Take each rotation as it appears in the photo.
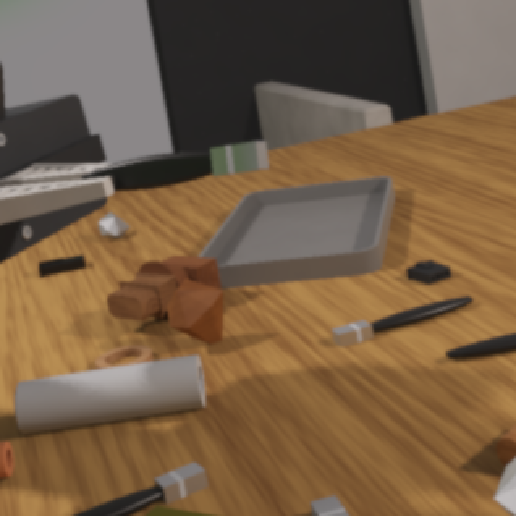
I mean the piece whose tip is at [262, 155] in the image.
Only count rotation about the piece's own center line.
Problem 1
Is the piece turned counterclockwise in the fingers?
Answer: no
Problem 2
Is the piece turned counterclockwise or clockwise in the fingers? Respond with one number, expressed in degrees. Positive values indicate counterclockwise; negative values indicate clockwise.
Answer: -17
